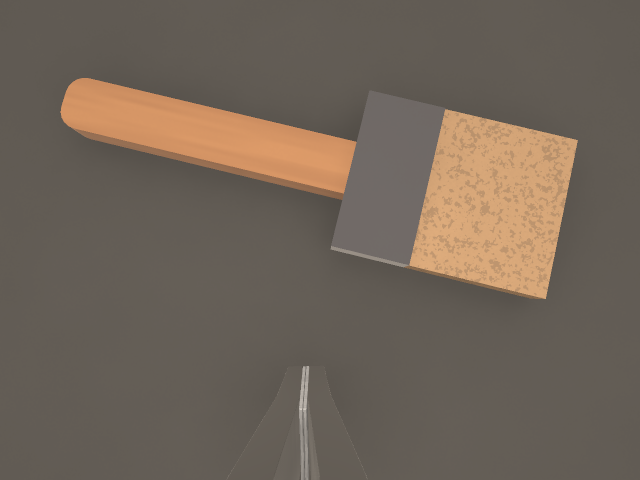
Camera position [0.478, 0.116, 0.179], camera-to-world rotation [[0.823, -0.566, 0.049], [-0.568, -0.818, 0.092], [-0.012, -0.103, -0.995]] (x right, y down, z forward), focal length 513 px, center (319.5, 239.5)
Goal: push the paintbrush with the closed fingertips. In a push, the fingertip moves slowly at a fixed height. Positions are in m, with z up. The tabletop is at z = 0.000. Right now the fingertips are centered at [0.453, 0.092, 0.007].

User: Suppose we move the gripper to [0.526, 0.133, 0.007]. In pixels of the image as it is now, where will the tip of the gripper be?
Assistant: [415, 171]

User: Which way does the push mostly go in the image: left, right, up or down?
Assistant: up

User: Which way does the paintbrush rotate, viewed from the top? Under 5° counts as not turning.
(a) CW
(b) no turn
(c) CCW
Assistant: c

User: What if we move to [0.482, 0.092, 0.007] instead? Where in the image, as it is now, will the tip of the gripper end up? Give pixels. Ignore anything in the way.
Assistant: [378, 347]

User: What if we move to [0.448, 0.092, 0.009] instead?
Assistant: [291, 408]

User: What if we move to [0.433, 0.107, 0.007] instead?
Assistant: [229, 393]

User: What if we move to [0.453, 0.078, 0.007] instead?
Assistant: [332, 435]
